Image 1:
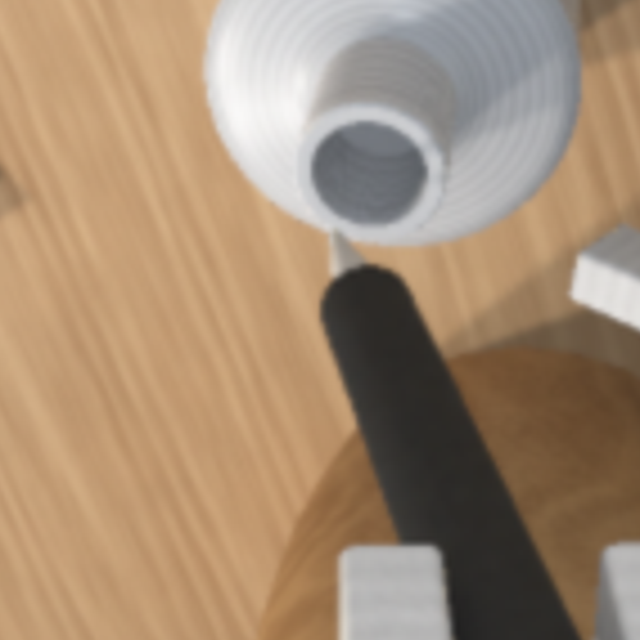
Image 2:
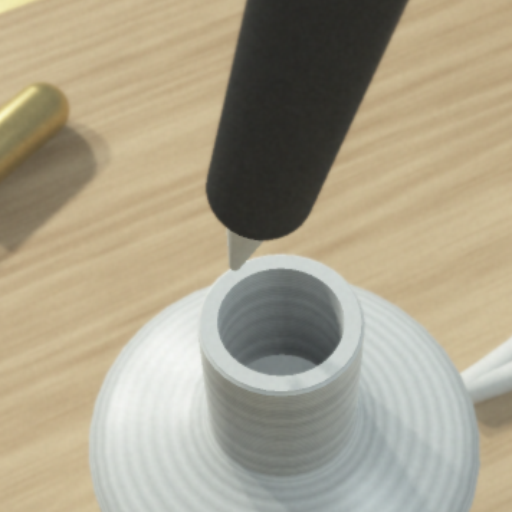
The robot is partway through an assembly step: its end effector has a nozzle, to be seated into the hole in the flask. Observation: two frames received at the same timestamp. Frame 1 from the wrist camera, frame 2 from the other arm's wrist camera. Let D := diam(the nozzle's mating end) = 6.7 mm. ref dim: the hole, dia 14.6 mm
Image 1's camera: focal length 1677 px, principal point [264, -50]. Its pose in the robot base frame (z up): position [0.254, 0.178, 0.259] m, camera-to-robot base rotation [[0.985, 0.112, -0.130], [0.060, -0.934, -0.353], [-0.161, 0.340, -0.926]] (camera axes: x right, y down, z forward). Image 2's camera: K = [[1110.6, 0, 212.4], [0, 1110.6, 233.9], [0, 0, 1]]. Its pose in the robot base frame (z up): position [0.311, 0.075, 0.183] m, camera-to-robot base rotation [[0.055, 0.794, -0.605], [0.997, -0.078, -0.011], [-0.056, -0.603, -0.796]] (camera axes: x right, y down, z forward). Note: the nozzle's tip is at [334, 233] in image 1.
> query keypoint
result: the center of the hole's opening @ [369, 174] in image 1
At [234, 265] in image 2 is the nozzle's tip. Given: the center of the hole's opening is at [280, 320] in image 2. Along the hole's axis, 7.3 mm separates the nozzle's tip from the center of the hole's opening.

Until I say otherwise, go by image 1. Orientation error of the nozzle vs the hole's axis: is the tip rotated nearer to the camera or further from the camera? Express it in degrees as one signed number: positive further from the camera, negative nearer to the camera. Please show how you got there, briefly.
Tip at [334, 233]
50 mm back along its center line: [424, 446]
If it were straight, that would be at [268, 501]
The difference has a component of 75.1 px nearer to the camera
At about 8.88 px/mm, that's 75.1 / 8.88 = 8.5 mm
Its back end leans asin(8.5 / 50) = 10° that way, so its tip points further from the camera
Answer: 10

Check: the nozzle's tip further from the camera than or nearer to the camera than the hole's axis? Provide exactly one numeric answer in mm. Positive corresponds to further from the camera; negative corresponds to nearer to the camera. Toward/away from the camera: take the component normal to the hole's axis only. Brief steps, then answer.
Image 1: tip at [334, 233], hole at [369, 174]
Image 2: tip at [234, 265], hole at [280, 320]
Let g be the gap along the axis, d the offset away from image 1's camera, and s the offset to the right in image 1
s ≈ -2.4 mm
In image 1 it looks 7.9 mm out along the axis: 0.47 g + 0.88 d + 0.01 s = 7.9
In image 2 it looks -5.0 mm across the axis (right is positive): -1.0 d - 0.04 s = -5.0
Solving: g = 7.3 mm, d = 5.1 mm
Answer: 5.1

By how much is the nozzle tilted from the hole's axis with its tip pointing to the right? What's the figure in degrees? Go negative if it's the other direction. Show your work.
Tip at [334, 233]
50 mm back along its center line: [424, 446]
If it were straight, that would be at [268, 501]
The difference has a component of 139.2 px to the right
At about 10.95 px/mm, that's 139.2 / 10.95 = 12.7 mm
Its back end leans asin(12.7 / 50) = 15° that way, so its tip points to the left
Answer: -15
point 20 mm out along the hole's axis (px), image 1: [350, 256]
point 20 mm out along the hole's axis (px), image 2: [279, 211]
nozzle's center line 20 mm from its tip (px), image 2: [259, 192]
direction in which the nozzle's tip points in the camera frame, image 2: [-0.10, 0.37, 0.92]
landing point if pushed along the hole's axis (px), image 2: [237, 301]
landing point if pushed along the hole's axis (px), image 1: [342, 204]
